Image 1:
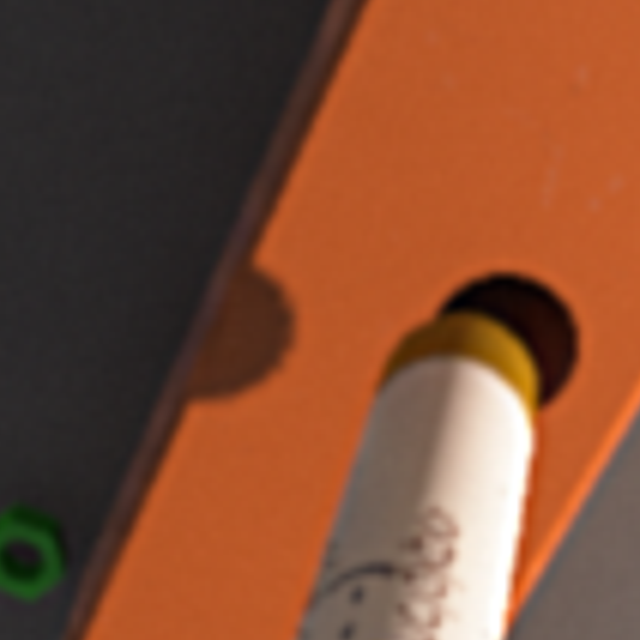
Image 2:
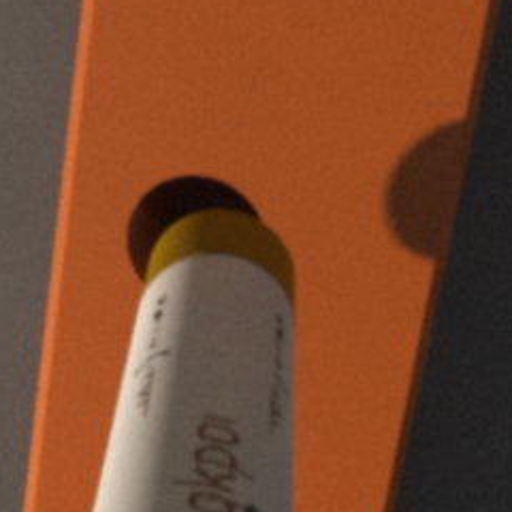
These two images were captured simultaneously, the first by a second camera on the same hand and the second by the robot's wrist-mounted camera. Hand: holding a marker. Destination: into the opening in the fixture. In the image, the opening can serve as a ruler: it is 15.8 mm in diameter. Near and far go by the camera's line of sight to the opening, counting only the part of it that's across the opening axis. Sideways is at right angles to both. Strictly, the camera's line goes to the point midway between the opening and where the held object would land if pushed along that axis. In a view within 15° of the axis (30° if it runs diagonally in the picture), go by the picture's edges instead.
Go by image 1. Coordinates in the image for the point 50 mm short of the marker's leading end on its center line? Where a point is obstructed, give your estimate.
[407, 599]

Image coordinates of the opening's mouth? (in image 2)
[197, 243]

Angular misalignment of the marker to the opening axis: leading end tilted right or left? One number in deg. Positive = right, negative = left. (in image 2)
-6

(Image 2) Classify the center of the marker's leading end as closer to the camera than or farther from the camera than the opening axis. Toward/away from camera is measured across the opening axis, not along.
Closer

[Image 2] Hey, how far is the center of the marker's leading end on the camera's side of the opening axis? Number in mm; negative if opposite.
2.0

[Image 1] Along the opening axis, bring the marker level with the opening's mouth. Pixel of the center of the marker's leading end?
[461, 337]

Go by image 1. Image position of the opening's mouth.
[503, 347]

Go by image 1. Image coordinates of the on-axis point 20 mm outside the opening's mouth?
[499, 435]

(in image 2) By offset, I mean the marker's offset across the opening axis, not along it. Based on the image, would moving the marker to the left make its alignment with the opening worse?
No

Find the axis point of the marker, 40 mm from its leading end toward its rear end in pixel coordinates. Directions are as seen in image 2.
[203, 447]

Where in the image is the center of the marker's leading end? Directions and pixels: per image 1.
[458, 389]

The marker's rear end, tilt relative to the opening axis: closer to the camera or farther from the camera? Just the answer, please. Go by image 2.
Farther

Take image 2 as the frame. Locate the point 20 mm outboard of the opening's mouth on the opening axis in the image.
[170, 297]

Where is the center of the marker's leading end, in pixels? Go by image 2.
[222, 275]

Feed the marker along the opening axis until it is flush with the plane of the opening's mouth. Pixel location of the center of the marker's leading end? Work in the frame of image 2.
[236, 243]

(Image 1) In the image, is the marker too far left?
Yes

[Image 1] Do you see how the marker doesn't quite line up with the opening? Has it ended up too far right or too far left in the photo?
It's ended up too far left.

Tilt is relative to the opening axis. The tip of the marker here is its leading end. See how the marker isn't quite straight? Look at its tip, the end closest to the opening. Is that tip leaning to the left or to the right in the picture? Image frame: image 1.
Right

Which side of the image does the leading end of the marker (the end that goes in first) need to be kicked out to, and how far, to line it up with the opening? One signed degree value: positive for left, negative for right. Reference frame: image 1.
3°
